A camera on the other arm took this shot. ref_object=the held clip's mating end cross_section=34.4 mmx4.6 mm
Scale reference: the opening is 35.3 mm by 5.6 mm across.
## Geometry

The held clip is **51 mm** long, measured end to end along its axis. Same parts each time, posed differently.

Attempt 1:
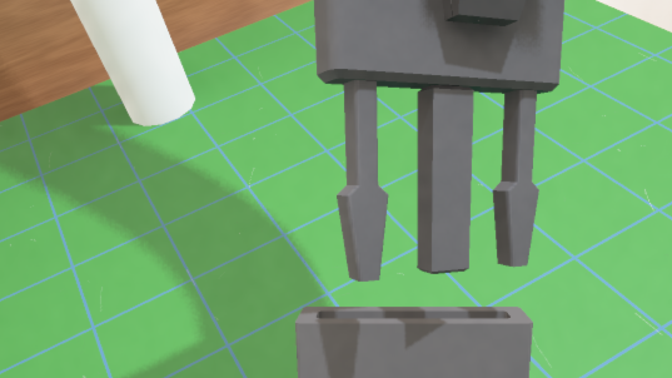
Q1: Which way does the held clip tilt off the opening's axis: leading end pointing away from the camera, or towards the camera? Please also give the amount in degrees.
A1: towards, 1 degree
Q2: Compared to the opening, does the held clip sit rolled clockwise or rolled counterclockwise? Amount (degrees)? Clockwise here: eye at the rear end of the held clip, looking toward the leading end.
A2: counterclockwise, 26 degrees
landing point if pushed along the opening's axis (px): (441, 332)

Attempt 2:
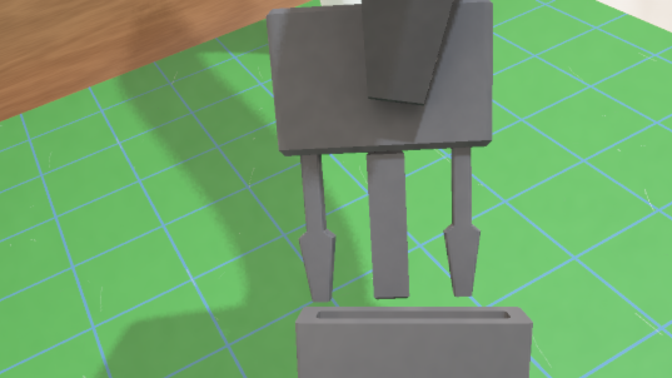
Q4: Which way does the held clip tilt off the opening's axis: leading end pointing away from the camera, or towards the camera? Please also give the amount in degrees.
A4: 0 degrees
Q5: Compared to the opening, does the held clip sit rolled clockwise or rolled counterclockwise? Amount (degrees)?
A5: clockwise, 2 degrees
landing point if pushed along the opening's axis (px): (392, 304)

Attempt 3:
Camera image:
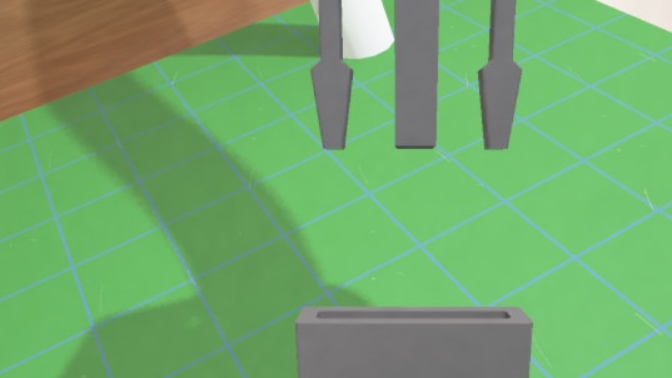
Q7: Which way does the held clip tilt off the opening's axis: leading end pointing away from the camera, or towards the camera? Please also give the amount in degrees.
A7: 0 degrees
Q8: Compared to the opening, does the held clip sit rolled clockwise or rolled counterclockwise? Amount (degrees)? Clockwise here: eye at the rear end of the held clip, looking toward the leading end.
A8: 0 degrees
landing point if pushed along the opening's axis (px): (412, 314)

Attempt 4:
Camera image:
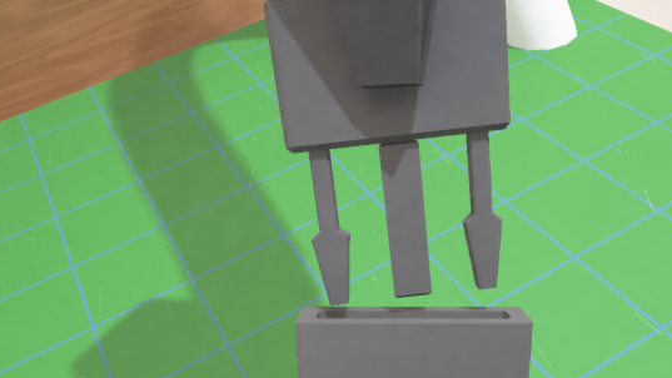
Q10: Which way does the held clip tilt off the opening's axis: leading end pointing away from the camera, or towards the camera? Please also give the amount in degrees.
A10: away, 1 degree
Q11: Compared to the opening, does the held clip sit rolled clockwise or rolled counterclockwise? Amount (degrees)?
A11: counterclockwise, 1 degree
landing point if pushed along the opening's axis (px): (412, 310)

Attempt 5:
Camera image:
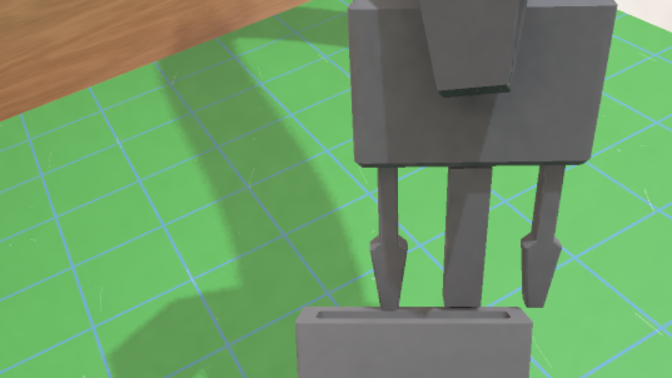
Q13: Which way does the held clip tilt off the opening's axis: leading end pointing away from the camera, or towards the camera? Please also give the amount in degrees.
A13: away, 17 degrees
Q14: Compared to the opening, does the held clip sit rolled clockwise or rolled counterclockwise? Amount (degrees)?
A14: 0 degrees
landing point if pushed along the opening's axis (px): (460, 308)

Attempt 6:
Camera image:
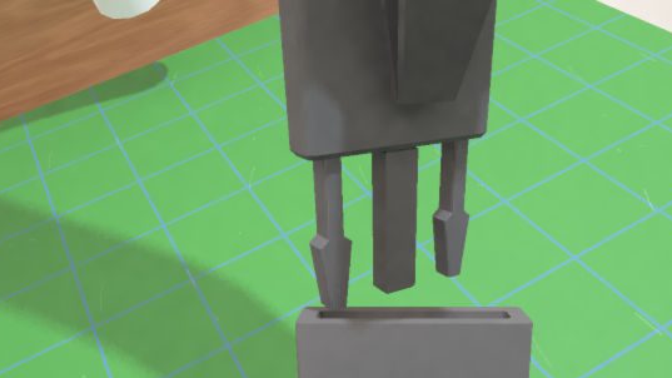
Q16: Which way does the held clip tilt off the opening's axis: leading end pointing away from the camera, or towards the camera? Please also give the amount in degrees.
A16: away, 12 degrees
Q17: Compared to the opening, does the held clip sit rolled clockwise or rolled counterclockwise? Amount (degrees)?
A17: counterclockwise, 34 degrees
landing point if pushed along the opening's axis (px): (394, 302)

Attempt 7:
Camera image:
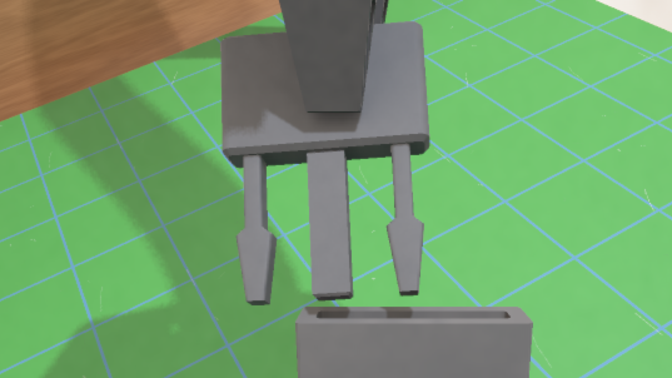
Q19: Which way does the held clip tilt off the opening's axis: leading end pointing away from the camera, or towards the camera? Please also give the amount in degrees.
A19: towards, 24 degrees
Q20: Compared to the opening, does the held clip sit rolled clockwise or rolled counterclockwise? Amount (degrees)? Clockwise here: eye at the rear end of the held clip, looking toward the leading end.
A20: clockwise, 2 degrees
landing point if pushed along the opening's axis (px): (333, 315)

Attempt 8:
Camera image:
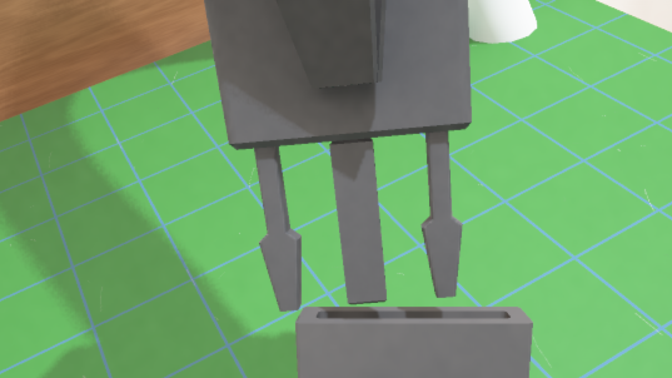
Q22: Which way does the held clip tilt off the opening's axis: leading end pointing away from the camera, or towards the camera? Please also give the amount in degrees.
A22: away, 4 degrees
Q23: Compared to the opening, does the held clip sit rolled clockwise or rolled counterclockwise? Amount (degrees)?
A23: counterclockwise, 1 degree
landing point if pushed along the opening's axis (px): (367, 319)
